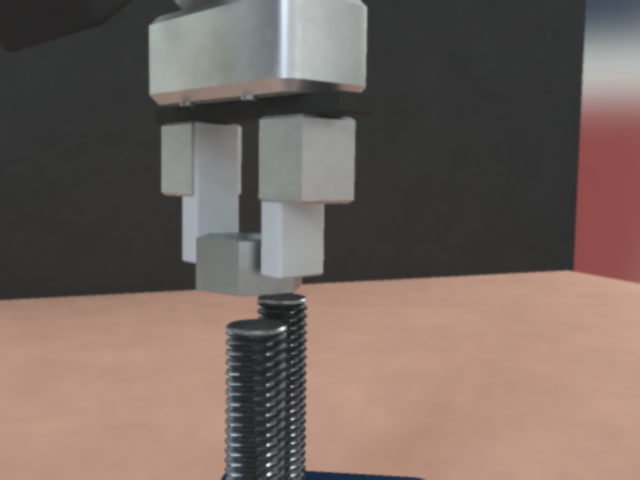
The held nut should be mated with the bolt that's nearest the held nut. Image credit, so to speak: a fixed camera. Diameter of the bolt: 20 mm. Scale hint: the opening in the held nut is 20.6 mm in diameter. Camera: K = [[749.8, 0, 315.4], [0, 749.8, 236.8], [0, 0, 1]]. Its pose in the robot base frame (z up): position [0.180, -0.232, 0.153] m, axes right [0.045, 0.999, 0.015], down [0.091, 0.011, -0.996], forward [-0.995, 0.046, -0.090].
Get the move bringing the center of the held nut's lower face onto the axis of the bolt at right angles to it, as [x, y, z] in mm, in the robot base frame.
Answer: [12.6, 2.5, 0.0]
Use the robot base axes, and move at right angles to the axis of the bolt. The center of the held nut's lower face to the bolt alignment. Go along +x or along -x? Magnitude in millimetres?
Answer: +x, 12.6 mm
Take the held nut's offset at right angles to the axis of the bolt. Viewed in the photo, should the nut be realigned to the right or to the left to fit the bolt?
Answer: Right
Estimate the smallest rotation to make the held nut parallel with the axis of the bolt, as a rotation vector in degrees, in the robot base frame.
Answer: [0, 0, 0]
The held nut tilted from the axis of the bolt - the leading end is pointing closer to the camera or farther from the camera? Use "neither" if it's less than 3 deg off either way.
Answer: neither
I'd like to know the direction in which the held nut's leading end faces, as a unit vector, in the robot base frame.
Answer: [0.00, 0.00, -1.00]
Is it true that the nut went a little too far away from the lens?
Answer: Yes
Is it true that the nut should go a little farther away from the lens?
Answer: No
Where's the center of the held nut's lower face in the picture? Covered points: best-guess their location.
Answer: (250, 287)
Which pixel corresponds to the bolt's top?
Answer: (256, 324)
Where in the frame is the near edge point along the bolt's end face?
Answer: (256, 330)
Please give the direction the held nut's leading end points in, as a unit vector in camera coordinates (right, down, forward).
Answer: [-0.01, 1.00, 0.09]
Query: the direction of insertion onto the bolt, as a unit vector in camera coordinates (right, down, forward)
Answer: [-0.01, 1.00, 0.09]
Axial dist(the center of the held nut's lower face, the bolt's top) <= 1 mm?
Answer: No
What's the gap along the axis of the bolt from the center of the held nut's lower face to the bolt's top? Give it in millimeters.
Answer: 9.9 mm
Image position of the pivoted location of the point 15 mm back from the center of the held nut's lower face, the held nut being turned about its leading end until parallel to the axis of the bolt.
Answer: (250, 242)
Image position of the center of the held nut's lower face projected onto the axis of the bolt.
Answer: (256, 293)
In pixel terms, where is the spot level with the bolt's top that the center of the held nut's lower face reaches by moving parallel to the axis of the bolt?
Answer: (250, 316)
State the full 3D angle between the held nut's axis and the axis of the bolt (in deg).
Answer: 0 deg
